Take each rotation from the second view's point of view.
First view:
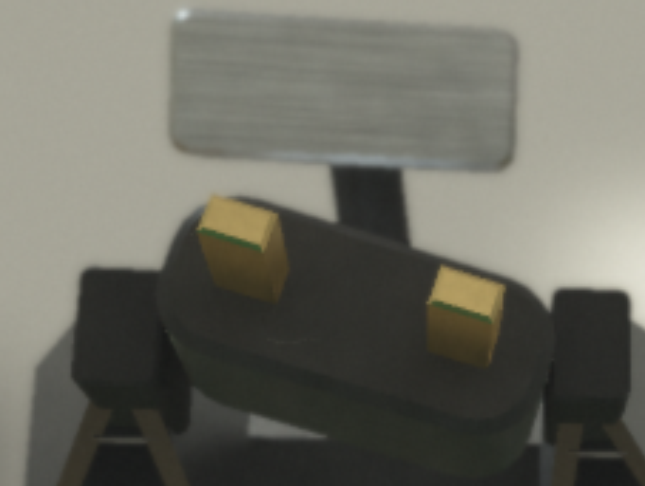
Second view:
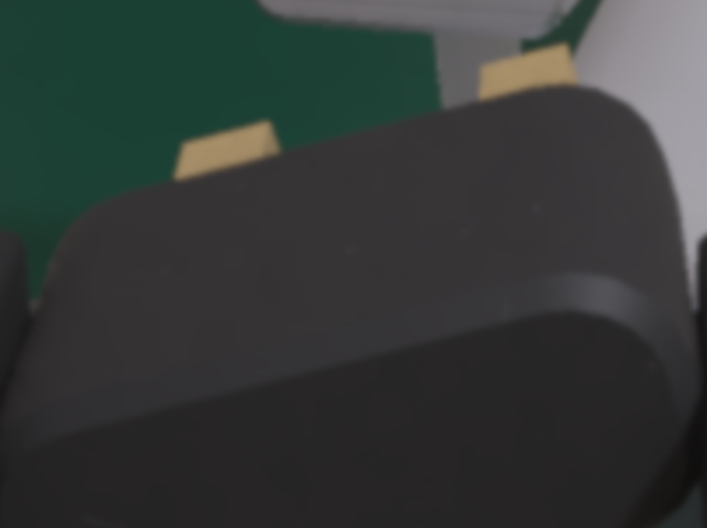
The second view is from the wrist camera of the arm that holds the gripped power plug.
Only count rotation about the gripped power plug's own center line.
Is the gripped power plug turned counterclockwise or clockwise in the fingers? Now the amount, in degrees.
counterclockwise, 15 degrees
